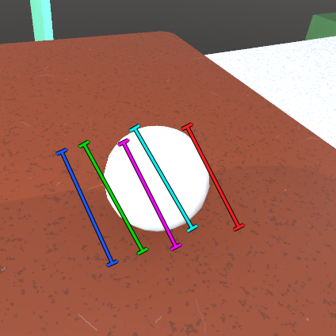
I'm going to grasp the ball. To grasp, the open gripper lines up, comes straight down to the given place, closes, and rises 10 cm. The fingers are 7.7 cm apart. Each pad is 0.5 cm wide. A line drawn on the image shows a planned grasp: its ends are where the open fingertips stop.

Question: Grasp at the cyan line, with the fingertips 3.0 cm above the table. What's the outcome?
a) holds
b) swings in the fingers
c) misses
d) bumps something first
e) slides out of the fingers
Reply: a
